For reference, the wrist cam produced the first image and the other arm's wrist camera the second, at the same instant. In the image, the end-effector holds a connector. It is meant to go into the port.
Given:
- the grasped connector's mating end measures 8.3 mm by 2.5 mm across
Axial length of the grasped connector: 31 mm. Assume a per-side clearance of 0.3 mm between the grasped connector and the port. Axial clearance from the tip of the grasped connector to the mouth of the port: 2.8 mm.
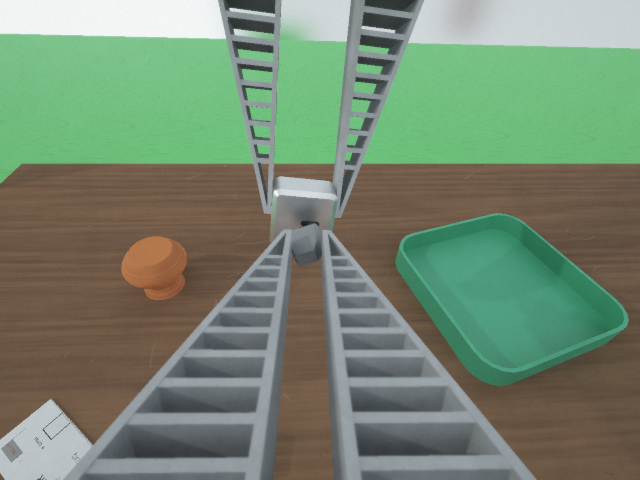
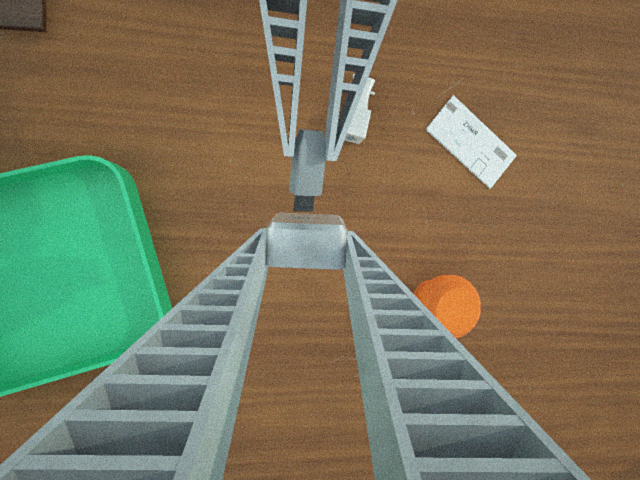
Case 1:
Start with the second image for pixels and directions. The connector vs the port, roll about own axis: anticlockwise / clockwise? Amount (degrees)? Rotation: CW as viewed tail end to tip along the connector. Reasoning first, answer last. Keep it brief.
Across its tip, its midline runs from (293, 211) to (312, 210)
Matched to the port, that would run from (293, 209) to (313, 212)
So it's rolled about 26° anticlockwise
So: 26° anticlockwise
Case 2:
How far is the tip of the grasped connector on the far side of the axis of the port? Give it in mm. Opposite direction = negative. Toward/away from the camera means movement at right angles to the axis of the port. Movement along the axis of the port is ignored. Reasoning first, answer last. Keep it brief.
The second image: tip at (303, 210), port at (299, 217)
The first image: tip at (307, 227), port at (310, 224)
Let g be the gap along the axis, d the offset away from the second image's camera, and s the offset to the right in the second image
s ≈ 1.5 mm
In the second image it looks 2.8 mm out along the axis: 0.99 g + 0.15 d = 2.8
In the first image it looks 1.4 mm out along the axis: 0.51 g + 0.85 d - 0.15 s = 1.4
Solving: g = 2.8 mm, d = 0.2 mm
So: 0.2
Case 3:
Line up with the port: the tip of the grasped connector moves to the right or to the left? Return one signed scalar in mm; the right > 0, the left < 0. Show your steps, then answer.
Tip at (303, 210), port at (299, 217)
Gap along the axis ≈ 2.8 mm
Pushed straight in, it lands at (303, 217)
Its miss has a component of 3.9 px to the right
Scale that way ≈ 2.52 px/mm
Offset = 3.9 / 2.52 = 1.5 mm
So: -1.5
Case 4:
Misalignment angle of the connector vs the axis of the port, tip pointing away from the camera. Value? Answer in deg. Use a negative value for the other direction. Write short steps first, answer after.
If it were straight, the connector would be seen about 83° from end-on
It's seen about 75° from end-on
Its tail end leans 83 - 75 = 8° nearer to the camera, so its tip points further from the camera
So: 8
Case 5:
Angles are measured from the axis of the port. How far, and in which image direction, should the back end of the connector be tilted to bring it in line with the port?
4° to the left
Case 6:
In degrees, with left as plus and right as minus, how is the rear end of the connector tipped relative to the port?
-4°
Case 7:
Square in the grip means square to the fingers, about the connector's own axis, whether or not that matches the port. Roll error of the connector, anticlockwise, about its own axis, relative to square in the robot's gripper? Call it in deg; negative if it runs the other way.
20
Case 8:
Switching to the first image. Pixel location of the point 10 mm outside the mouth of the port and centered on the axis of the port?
(311, 235)
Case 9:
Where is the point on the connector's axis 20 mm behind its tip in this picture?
(306, 246)
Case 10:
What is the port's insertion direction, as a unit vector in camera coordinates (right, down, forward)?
[-0.08, -0.55, 0.83]
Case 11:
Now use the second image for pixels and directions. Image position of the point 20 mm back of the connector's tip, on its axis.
(308, 159)
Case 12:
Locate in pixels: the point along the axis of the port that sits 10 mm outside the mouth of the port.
(300, 192)
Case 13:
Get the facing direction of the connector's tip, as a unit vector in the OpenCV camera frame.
[-0.11, 0.93, 0.34]
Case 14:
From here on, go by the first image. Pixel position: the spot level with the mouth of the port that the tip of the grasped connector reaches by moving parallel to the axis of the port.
(306, 224)
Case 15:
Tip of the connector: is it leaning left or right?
Right.
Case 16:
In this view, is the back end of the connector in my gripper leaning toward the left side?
Yes
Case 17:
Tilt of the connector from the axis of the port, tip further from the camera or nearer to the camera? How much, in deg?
9° further
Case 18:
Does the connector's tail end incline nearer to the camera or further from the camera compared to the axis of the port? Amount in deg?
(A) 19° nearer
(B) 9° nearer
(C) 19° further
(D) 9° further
B
